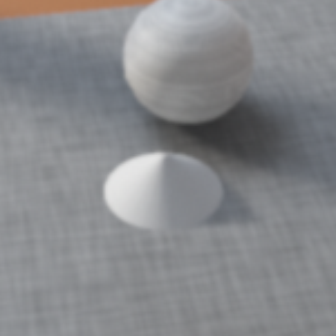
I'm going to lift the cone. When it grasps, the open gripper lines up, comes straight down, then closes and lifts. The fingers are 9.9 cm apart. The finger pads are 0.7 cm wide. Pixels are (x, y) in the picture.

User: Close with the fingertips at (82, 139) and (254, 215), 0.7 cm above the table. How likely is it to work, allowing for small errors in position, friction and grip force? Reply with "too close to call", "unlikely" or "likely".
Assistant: unlikely
